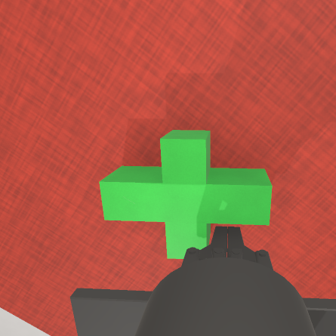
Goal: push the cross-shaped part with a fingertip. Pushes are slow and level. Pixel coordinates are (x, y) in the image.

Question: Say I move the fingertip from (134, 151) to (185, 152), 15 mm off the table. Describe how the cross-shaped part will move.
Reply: It slides, and turns clockwise by about 25° (seen from above).
